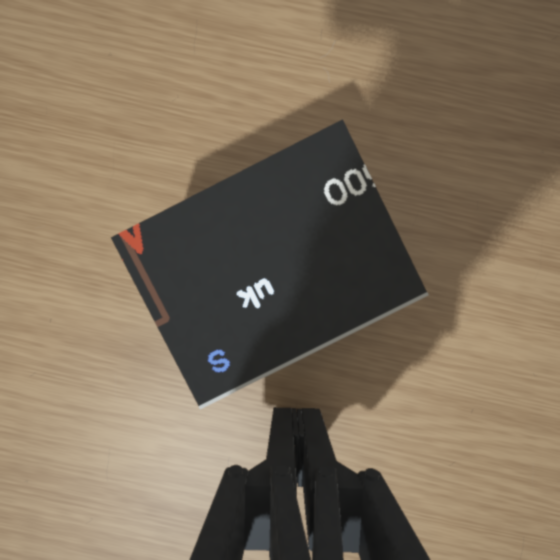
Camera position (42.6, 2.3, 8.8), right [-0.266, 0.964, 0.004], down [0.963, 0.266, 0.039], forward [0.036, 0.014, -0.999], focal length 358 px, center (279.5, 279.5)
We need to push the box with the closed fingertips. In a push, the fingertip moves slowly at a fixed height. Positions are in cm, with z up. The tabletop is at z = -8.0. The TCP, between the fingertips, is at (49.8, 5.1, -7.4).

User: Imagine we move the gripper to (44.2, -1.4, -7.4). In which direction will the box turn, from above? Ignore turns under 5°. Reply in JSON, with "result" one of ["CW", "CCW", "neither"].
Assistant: {"result": "CW"}
